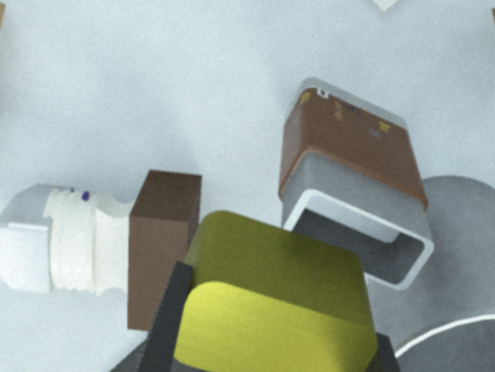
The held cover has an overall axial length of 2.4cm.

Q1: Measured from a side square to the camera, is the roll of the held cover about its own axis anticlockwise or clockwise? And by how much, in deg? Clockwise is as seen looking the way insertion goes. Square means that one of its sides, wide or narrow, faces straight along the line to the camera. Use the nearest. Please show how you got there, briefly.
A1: Across its leading end, its midline runs from x=191, y=241 to x=350, y=291
Square to the camera, that would run from x=187, y=268 to x=357, y=266
So it's rolled about 22° clockwise
Answer: 22° clockwise

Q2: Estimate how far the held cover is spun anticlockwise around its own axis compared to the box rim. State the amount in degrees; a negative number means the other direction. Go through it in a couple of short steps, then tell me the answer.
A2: Across its leading end, its midline runs from x=191, y=241 to x=350, y=291
Matched to the box rim, that would run from x=193, y=237 to x=348, y=295
So it's rolled about 3° anticlockwise
Answer: +3

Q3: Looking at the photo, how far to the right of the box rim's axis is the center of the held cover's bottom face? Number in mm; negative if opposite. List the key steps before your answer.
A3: Leading end at x=272, y=267, box rim at x=357, y=241
Gap along the axis ≈ 1.4 mm
Pushed straight on, it lands at x=273, y=263
Its miss has a component of 84.0 px to the left
Scale that way ≈ 4.42 px/mm
Offset = 84.0 / 4.42 = 19.0 mm
Answer: -19.0

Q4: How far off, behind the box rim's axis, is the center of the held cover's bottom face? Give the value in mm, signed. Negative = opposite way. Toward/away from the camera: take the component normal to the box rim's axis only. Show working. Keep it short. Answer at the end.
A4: Leading end at x=272, y=267, box rim at x=357, y=241
Gap along the axis ≈ 1.4 mm
Pushed straight on, it lands at x=273, y=263
Its miss has a component of 22.9 px away from the viewer
Scale that way ≈ 3.69 px/mm
Offset = 22.9 / 3.69 = 6.2 mm
Answer: +6.2

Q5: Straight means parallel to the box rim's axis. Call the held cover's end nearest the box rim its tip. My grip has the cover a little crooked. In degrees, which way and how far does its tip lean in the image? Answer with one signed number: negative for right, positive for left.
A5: 3°

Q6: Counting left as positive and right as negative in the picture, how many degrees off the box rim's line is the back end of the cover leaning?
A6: -3°
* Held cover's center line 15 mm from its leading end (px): x=273, y=312
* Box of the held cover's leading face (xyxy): [176, 203, 370, 325]
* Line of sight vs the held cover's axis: 38°
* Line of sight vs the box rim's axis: 35°
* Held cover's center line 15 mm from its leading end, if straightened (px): x=268, y=311
